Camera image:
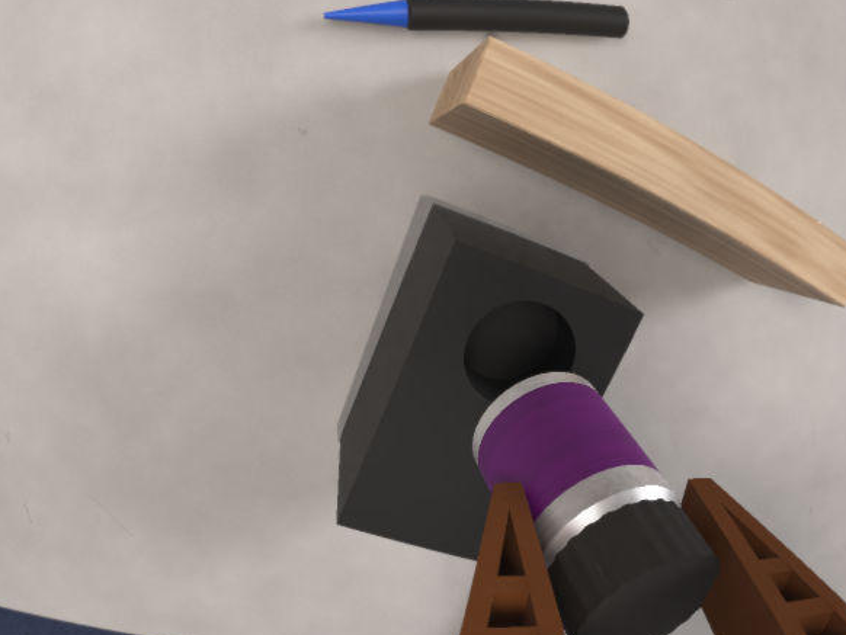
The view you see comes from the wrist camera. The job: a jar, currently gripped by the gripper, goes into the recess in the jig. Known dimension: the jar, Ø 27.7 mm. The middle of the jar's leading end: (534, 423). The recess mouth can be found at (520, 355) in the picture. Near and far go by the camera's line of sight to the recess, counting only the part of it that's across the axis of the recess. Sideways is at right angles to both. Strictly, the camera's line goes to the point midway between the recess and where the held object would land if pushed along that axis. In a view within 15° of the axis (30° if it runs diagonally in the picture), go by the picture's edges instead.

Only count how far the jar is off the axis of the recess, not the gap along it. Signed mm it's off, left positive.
4.4 mm
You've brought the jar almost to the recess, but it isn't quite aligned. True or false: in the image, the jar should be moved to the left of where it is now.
False
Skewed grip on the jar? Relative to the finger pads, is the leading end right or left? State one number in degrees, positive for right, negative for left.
-14
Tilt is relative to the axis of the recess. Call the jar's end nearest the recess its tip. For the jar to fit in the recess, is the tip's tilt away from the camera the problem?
No
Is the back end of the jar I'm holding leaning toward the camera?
No.
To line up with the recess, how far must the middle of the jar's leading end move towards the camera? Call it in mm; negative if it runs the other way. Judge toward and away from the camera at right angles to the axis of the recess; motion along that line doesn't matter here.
-3.8
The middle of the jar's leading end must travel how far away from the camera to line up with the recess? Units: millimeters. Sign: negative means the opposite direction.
3.8
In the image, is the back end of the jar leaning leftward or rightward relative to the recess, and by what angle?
Rightward, 5°
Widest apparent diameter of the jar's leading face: 118 px
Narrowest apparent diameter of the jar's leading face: 79 px
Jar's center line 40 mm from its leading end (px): (628, 575)
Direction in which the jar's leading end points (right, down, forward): [-0.22, -0.53, 0.82]
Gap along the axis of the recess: 37.5 mm
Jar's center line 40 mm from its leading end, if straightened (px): (593, 549)
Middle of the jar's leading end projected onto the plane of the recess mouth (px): (498, 351)
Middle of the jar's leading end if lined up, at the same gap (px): (560, 427)
